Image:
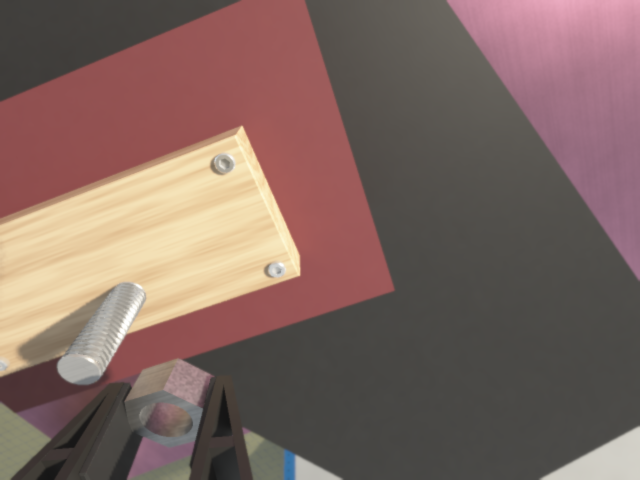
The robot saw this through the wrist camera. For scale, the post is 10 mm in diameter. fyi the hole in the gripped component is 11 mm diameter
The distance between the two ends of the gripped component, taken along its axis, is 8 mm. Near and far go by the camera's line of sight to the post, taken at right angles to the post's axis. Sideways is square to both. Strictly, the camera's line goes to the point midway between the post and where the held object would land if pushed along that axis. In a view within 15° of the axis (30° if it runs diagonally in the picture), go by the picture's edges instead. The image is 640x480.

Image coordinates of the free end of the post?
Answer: (78,371)
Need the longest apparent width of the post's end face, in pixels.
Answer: 45
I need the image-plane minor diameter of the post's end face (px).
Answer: 28
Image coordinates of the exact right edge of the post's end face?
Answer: (99,377)
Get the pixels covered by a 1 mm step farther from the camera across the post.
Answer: 3.0
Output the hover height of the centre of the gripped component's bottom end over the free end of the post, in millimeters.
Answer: 5.0
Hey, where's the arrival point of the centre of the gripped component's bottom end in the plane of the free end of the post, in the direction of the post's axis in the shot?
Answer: (186,369)
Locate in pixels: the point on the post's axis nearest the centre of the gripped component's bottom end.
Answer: (67,388)
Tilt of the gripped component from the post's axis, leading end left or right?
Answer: Right
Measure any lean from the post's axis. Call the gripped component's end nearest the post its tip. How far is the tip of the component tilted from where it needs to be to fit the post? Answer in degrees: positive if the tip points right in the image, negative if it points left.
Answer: +4°
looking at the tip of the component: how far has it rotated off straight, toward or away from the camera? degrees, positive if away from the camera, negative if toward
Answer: -3°
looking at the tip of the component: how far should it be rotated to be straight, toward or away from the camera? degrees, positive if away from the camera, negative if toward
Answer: +3°
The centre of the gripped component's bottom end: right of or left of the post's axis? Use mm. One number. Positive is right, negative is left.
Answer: 21.8
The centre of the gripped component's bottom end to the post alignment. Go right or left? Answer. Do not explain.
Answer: Left
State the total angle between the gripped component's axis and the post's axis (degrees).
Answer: 5
